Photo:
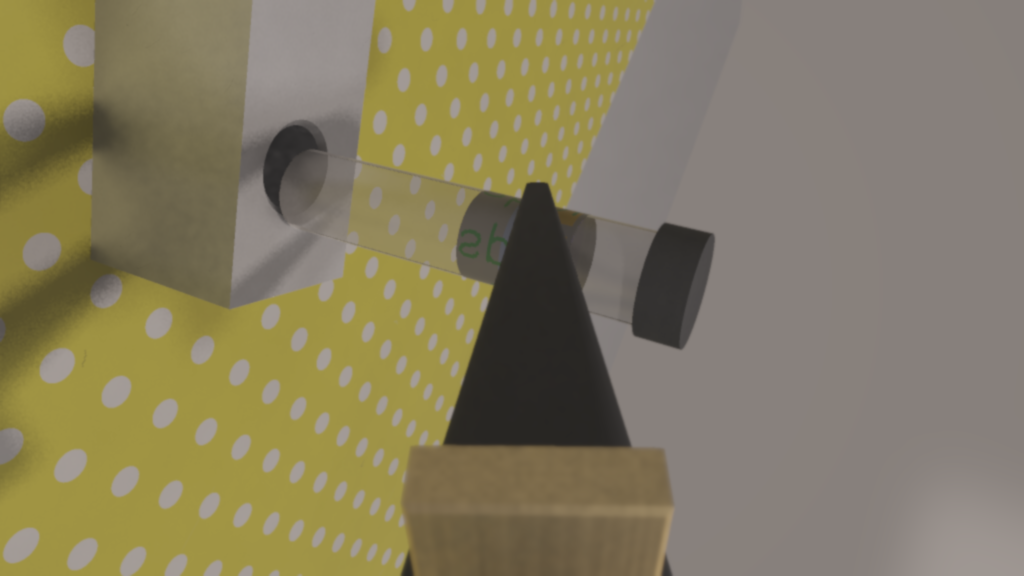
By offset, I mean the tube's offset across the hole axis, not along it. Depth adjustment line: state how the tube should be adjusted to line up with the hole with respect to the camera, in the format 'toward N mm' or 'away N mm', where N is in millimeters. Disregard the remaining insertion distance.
toward 3 mm
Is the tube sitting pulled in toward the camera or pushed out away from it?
Pushed out away from the camera, 3 mm.
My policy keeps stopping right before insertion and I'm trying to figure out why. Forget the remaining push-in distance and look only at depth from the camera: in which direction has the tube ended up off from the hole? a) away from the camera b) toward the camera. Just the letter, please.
a
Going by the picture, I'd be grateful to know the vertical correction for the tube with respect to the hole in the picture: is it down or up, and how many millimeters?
Up, 5 mm
